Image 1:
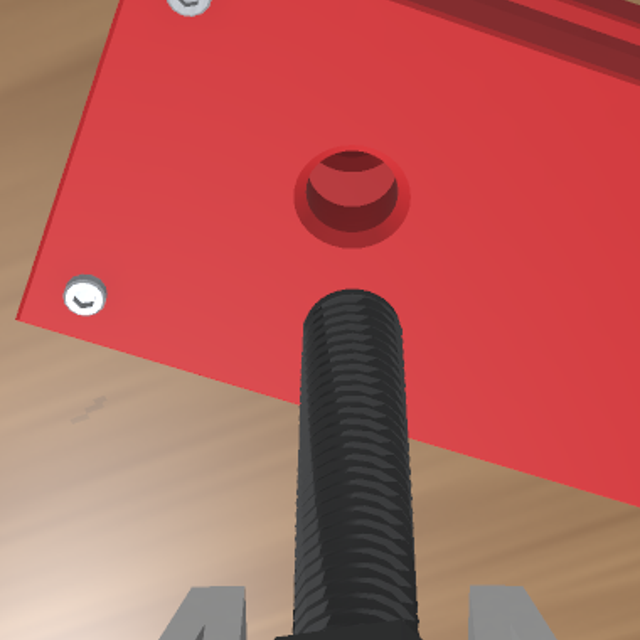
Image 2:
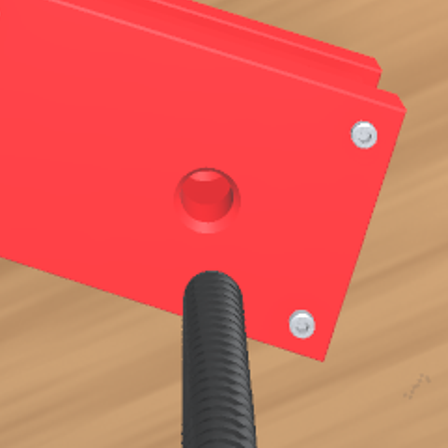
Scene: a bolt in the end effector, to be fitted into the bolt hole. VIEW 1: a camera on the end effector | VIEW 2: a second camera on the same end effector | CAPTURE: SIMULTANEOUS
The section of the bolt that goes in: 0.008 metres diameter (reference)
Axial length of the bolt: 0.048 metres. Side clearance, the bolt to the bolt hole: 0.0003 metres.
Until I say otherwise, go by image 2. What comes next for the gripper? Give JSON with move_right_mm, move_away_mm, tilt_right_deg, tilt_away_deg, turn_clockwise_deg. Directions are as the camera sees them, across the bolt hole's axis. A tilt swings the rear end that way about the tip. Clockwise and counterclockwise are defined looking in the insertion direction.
{"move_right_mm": 0.0, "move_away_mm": -0.2, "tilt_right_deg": 0, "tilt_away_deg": 0, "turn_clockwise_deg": 0}
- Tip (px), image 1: [352, 328]
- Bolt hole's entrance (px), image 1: [352, 197]
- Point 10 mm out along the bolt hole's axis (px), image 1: [352, 251]
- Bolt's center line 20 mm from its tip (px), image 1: [354, 485]
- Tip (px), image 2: [212, 297]
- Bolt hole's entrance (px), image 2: [207, 200]
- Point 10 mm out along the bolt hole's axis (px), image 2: [209, 238]
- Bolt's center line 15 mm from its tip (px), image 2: [216, 386]
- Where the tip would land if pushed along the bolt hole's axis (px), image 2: [207, 201]
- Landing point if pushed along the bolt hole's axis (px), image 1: [352, 195]
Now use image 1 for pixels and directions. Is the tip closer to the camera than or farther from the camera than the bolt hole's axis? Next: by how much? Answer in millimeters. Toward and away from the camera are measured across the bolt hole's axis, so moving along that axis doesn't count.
0.2 mm closer
